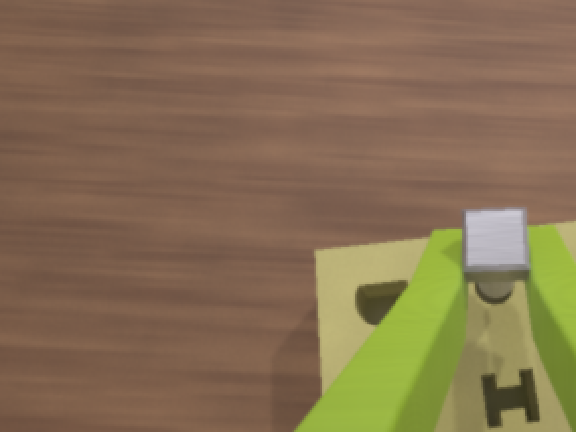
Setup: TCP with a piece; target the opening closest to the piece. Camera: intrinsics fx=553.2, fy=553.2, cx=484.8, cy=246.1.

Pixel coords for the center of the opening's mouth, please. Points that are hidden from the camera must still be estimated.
(494, 285)
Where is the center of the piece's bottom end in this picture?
(496, 280)
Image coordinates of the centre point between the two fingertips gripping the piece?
(495, 255)
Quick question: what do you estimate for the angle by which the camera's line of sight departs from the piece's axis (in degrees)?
13
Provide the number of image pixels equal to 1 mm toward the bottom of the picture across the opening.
3.5
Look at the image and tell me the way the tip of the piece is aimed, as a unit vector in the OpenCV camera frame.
[0.03, 0.29, 0.96]
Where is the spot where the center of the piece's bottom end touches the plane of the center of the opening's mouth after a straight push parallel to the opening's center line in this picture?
(493, 288)
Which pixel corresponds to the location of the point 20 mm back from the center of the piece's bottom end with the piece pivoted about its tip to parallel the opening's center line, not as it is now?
(503, 259)
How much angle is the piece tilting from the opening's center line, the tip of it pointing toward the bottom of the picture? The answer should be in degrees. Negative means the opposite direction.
0
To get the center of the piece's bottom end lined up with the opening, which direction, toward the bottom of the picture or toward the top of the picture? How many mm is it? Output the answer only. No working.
1 mm up
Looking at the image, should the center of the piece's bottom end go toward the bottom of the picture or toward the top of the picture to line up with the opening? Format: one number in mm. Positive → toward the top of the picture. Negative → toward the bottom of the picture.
1
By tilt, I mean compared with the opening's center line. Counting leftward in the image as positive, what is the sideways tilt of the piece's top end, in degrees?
5°
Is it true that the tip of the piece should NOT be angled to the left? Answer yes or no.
no
